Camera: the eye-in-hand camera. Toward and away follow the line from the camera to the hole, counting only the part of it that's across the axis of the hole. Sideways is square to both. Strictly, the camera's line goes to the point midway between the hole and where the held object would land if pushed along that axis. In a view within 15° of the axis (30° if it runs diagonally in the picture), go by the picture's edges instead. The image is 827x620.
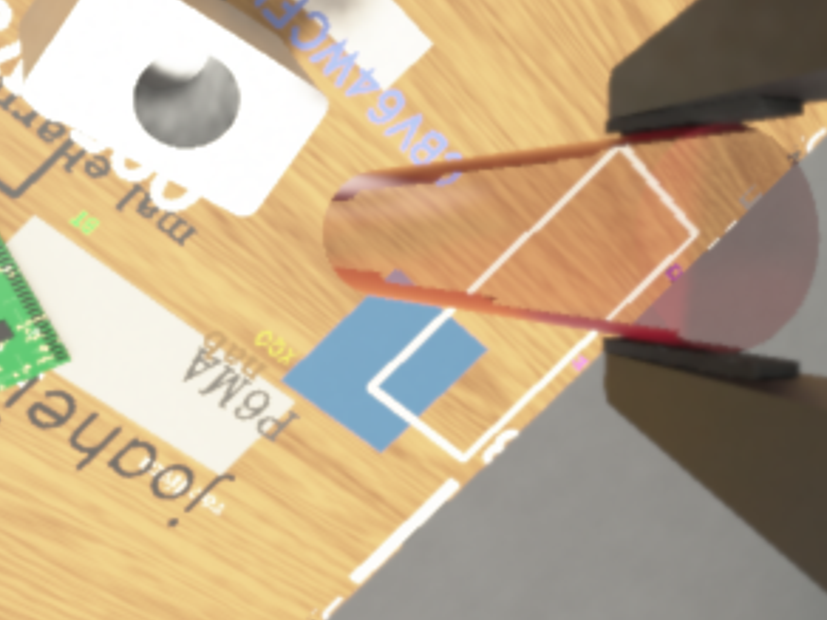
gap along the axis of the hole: 73.6 mm
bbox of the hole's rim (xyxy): [131, 48, 241, 149]
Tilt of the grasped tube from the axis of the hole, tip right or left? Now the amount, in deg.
14° left
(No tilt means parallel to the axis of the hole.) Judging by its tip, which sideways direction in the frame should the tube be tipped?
Right
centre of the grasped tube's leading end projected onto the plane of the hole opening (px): [296, 108]
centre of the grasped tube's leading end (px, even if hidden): [382, 232]
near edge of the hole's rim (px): [159, 55]
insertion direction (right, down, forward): [-0.40, -0.42, 0.82]
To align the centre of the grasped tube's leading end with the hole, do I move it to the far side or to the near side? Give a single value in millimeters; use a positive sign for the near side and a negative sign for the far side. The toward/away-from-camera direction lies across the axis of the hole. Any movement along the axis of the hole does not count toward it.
14.7
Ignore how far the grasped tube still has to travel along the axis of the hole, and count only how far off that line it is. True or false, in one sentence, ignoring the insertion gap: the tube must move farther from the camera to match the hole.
False, it must not move farther from the camera.
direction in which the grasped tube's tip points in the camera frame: [-0.47, 0.00, 0.88]
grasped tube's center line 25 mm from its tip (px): [432, 233]
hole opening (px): [187, 100]
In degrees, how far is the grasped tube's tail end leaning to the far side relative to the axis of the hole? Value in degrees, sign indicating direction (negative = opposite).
-20
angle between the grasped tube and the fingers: 0°
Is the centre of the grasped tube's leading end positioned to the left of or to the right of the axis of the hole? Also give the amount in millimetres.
21.3 mm right
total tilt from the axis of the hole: 24°
